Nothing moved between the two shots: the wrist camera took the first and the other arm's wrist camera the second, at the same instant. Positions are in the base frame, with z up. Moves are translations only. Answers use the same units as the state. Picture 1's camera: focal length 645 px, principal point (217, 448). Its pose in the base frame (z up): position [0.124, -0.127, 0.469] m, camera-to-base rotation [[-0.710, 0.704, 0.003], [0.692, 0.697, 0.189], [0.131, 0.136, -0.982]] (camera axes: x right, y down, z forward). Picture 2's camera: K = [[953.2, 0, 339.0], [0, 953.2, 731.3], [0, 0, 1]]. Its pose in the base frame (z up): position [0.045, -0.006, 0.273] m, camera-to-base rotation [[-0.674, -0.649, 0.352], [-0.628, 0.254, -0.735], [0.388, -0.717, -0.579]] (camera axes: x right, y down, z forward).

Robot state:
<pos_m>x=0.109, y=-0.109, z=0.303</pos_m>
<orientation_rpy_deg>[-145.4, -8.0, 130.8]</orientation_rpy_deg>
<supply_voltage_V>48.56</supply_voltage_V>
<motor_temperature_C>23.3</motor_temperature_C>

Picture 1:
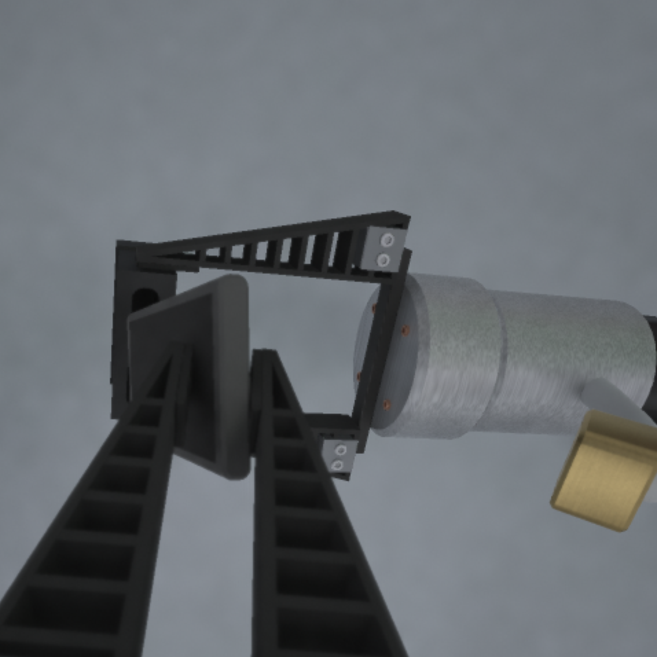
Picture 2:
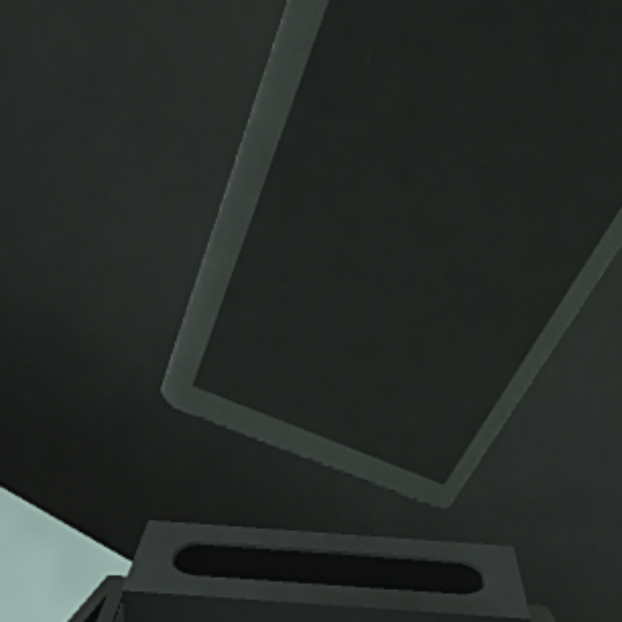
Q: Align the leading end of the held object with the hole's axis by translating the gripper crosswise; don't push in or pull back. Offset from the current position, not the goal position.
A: x=-0.004, y=-0.001, z=0.001
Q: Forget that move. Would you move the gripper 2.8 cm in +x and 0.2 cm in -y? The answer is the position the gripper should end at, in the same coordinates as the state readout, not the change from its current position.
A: x=0.137, y=-0.111, z=0.303
